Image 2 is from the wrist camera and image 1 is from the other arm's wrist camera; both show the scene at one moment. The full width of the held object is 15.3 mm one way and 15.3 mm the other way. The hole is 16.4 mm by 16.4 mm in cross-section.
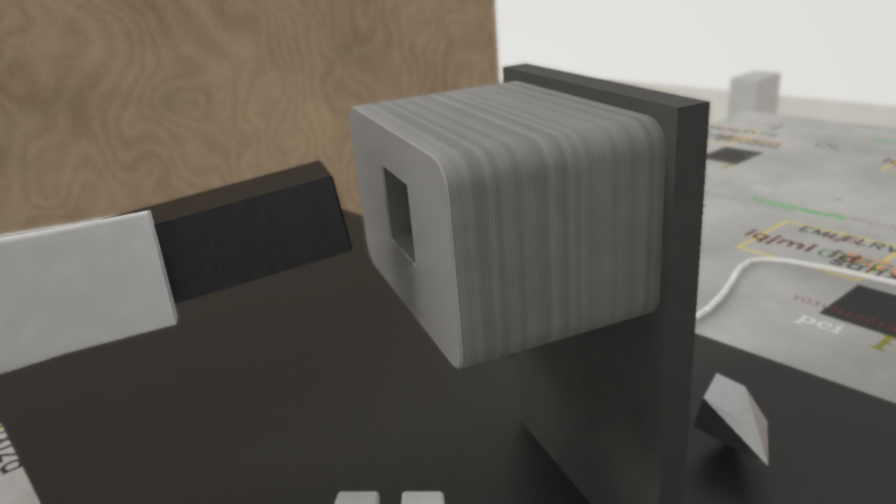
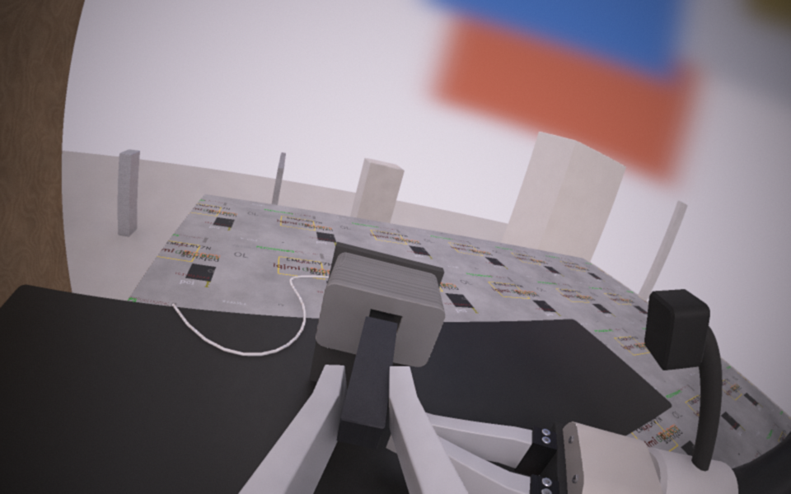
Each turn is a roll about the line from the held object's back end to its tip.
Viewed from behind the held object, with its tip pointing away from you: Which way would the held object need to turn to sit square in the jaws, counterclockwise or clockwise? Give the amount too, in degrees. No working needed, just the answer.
Counterclockwise, 12°
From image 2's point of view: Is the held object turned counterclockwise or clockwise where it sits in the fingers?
Clockwise
